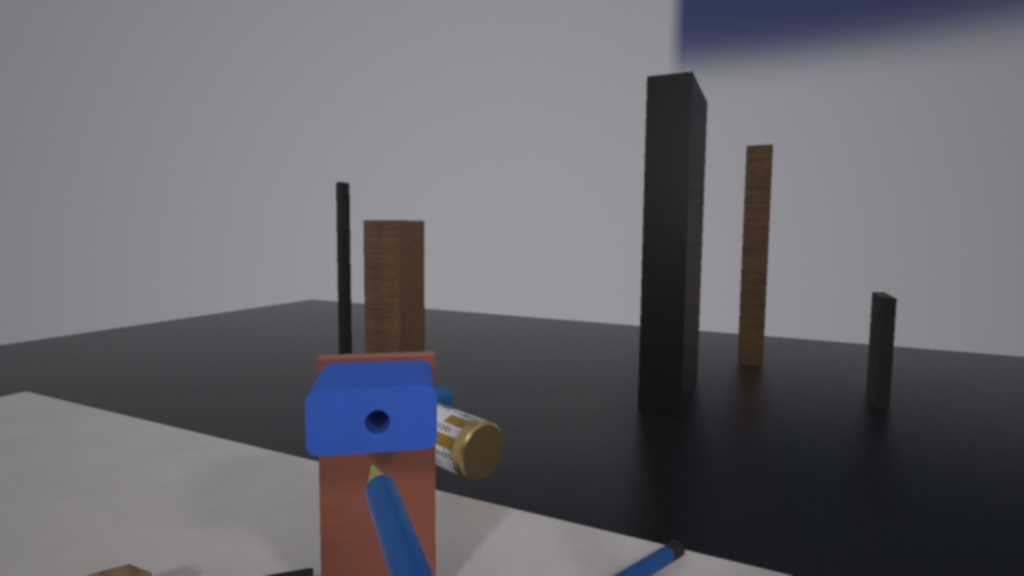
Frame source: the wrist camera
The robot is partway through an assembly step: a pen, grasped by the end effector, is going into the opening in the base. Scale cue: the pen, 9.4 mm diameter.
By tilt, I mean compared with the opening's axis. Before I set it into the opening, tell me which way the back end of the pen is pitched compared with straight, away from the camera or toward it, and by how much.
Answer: Away from the camera by 2°

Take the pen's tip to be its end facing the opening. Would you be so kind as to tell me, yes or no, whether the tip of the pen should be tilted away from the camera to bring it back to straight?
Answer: Yes

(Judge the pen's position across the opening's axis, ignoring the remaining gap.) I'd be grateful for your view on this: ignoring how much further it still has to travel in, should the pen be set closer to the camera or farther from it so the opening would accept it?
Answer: farther

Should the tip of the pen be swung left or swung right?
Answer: It should be swung right.
